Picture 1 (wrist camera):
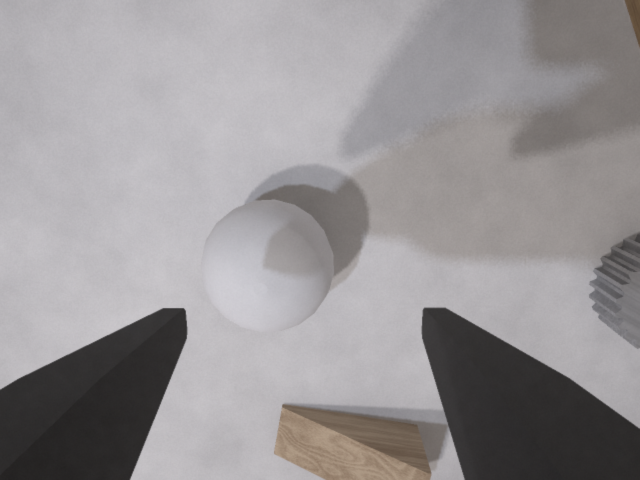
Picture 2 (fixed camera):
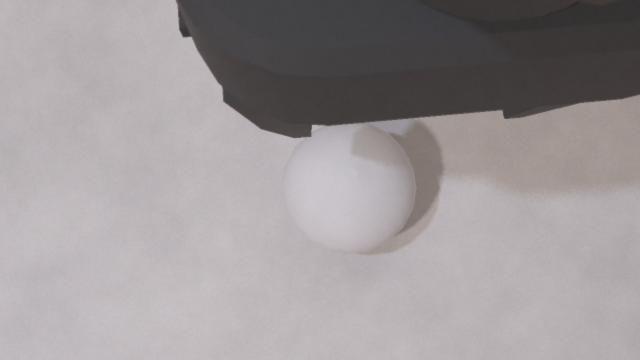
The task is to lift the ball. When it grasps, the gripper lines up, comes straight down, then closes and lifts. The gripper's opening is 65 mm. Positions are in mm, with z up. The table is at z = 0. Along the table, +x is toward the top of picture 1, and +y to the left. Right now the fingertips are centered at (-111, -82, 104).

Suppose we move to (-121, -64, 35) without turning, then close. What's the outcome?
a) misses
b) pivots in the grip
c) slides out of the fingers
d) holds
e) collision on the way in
d
